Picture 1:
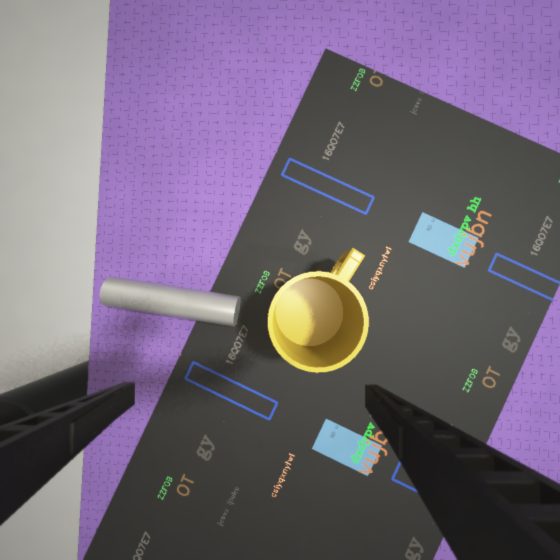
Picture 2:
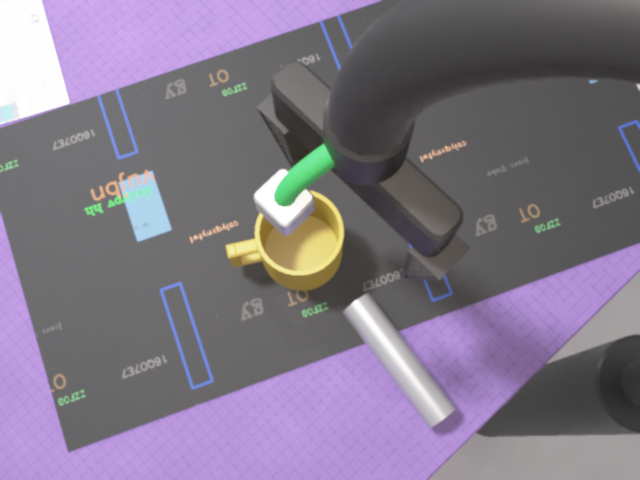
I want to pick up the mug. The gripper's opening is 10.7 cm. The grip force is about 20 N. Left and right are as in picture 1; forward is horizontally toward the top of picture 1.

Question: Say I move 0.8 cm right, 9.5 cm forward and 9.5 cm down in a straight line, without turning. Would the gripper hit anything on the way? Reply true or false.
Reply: false
